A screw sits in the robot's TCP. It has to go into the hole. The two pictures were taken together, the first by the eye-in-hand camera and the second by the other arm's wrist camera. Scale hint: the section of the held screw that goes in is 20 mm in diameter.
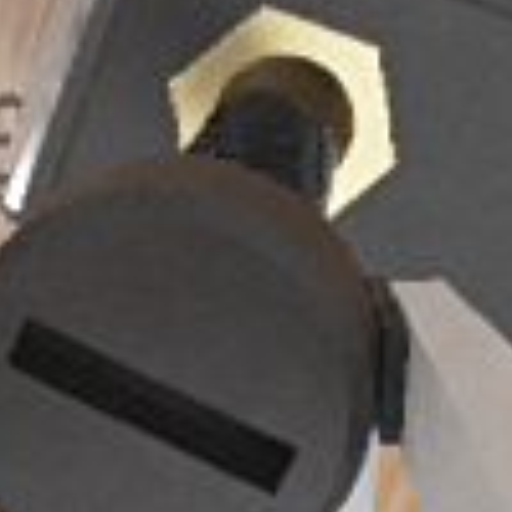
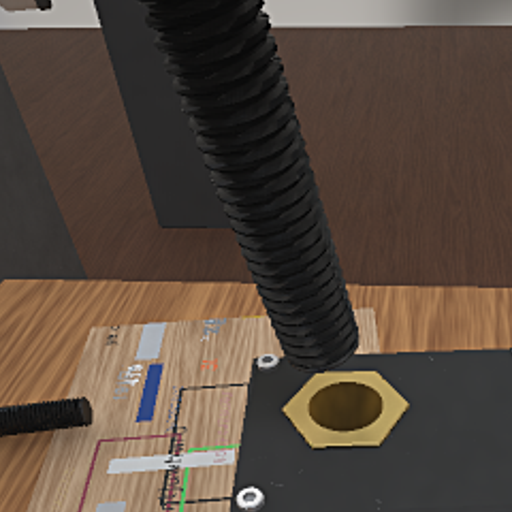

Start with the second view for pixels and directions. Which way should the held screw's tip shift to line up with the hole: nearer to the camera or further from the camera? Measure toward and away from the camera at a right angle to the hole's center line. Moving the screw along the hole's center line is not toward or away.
further
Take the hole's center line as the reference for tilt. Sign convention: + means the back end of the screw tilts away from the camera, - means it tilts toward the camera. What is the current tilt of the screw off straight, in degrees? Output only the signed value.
-3
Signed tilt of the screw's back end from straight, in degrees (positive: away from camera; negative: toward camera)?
-3°
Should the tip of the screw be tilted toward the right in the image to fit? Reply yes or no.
no
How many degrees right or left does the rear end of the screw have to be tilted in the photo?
11° right.
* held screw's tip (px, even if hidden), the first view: (265, 160)
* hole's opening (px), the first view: (284, 125)
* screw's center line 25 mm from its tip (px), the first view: (244, 206)
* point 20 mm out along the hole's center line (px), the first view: (299, 155)
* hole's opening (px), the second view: (345, 405)
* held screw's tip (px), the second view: (323, 347)
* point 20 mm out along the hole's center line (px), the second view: (341, 346)
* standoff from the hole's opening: 21.3 mm
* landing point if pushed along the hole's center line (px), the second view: (329, 411)
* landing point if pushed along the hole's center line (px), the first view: (251, 127)
